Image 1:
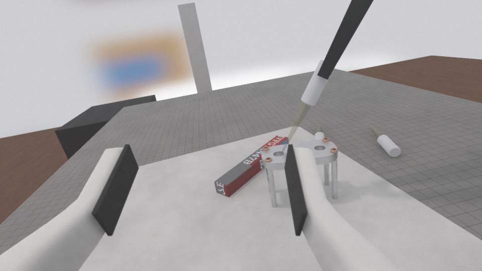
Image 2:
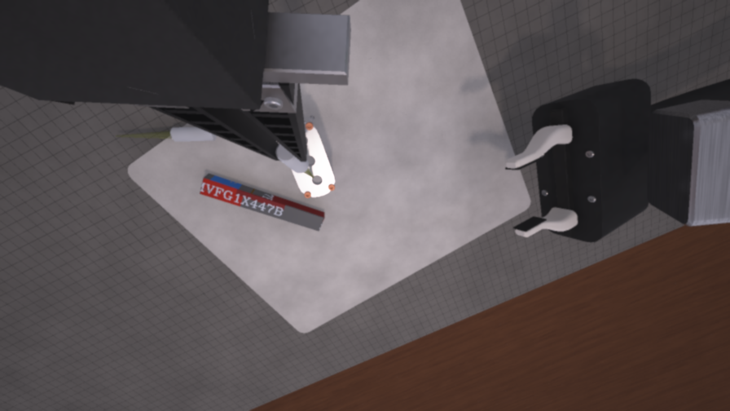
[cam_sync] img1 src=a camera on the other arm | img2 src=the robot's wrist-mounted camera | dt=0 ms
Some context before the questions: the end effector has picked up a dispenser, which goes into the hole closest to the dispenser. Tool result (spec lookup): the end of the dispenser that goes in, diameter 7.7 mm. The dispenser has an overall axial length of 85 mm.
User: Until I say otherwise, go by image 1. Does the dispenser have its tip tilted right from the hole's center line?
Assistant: no
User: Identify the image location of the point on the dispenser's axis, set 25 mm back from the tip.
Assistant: [294, 128]
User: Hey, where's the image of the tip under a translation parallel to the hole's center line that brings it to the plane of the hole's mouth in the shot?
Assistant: [282, 152]
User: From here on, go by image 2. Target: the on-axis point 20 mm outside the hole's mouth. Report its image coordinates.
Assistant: [316, 188]
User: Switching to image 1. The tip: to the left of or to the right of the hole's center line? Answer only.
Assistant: right
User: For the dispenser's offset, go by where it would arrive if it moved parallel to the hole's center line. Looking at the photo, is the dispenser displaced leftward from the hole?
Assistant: No
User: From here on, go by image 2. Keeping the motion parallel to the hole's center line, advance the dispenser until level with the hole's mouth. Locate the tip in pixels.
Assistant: [313, 177]
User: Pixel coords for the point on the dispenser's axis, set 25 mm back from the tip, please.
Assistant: [307, 171]
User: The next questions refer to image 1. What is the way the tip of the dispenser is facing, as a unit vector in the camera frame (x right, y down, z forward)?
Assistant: [-0.36, 0.85, 0.38]
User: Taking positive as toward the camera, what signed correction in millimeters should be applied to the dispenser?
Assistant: +3 mm
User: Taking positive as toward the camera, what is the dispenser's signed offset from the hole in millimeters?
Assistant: -3 mm
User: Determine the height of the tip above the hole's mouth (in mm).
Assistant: 1
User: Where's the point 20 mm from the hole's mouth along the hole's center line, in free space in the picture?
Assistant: [276, 133]
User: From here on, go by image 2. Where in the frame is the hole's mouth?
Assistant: [317, 180]
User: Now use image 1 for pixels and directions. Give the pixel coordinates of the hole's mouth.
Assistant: [278, 153]
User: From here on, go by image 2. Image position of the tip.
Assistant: [313, 177]
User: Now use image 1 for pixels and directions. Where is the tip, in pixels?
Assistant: [282, 151]
